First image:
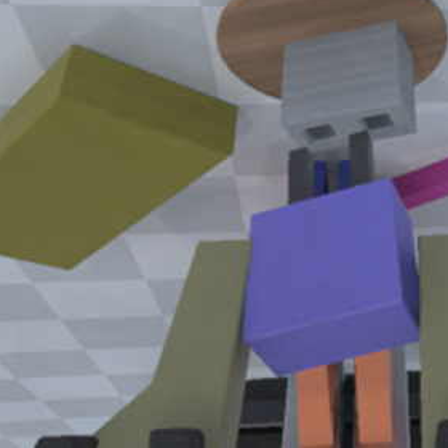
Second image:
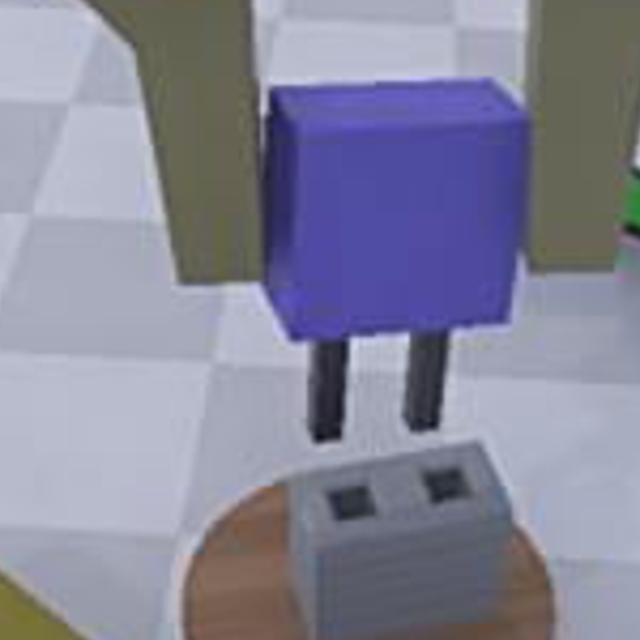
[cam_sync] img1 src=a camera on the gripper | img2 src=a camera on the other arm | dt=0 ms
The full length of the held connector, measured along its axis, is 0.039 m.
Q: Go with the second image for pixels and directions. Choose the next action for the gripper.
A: Tilt the held connector's back end 2° left and 11° closer to the camera, pivoting on its tip. Move the held connector 3.7 mm right and 4.0 mm closer to the camera. Then guide it straight in.
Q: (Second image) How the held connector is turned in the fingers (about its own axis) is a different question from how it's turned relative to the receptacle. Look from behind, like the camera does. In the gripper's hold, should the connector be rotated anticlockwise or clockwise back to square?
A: It should be rotated clockwise by 15 degrees.
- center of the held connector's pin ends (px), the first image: [330, 146]
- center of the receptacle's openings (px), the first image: [349, 129]
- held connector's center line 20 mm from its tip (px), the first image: [333, 235]
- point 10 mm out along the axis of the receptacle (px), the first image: [349, 174]
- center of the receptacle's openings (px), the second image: [400, 489]
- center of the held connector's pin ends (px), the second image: [372, 429]
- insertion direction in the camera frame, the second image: [-0.01, 0.66, 0.75]
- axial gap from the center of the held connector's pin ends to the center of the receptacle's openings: 6.0 mm
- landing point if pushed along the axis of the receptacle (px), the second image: [371, 465]
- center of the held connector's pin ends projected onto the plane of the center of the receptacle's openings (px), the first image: [330, 119]
